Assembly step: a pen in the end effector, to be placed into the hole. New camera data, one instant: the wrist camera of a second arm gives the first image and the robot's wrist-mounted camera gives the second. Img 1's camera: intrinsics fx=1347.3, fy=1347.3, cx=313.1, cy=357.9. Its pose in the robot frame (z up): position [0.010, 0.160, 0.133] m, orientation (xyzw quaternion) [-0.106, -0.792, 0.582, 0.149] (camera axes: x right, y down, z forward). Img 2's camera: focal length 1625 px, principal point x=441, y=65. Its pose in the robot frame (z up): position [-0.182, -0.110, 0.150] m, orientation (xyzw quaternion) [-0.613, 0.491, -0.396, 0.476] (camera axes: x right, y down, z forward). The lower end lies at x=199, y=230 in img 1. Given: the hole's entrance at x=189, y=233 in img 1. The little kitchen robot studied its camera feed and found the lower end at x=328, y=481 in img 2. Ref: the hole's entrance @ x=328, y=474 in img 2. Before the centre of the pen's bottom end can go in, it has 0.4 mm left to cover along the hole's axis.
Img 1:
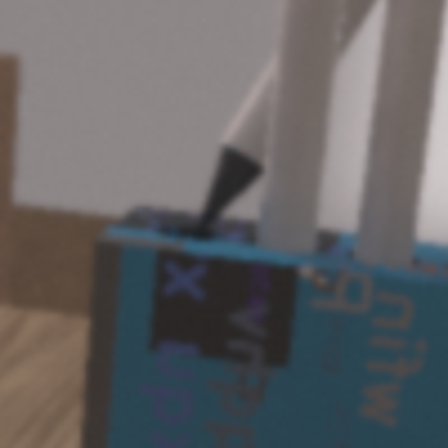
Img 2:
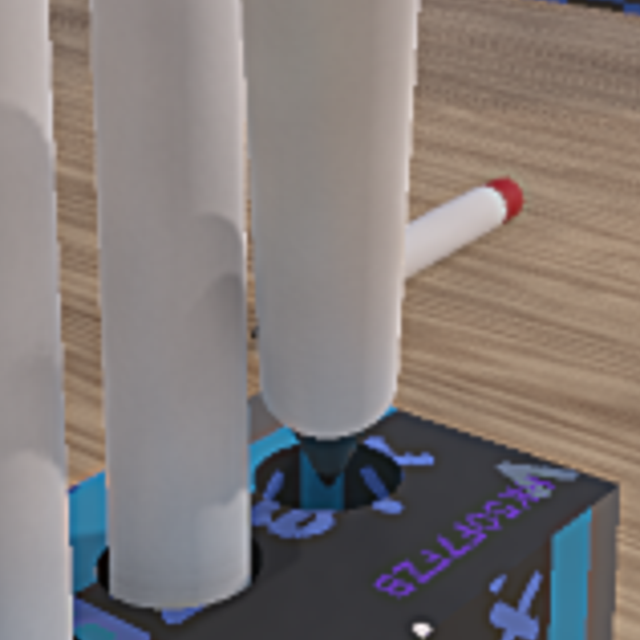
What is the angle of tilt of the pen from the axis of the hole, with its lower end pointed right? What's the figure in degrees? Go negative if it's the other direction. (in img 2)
-0.1

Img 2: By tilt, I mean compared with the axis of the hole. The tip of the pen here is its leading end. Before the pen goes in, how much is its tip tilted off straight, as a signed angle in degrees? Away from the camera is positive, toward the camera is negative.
+32.1°

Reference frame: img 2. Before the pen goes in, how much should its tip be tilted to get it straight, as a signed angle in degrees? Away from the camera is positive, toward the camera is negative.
-32.1°

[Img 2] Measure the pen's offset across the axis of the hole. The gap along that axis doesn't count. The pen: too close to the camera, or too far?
Too close

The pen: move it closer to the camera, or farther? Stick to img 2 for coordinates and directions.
Farther
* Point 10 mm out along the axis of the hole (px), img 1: x=193, y=179
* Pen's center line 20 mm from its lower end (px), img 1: x=256, y=140
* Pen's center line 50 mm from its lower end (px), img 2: x=329, y=71
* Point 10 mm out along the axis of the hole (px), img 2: x=328, y=366
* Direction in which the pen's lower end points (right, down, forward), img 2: [-0.05, 0.70, 0.71]
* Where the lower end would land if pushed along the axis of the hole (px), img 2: x=328, y=486
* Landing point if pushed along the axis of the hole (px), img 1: x=198, y=233
